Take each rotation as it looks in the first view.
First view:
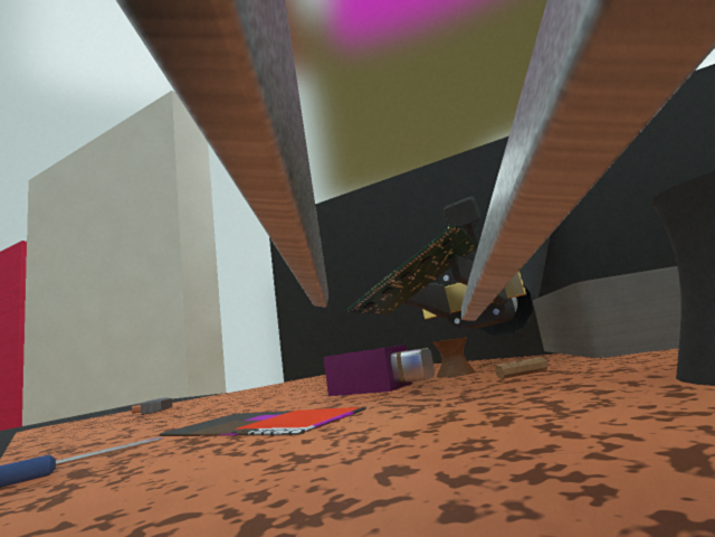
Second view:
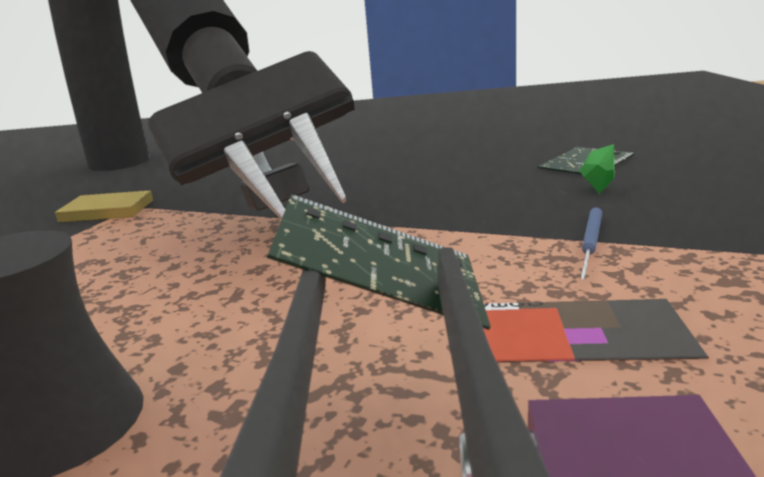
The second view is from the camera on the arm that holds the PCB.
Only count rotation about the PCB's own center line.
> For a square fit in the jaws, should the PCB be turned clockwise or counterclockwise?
clockwise

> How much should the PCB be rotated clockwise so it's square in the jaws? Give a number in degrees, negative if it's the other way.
21
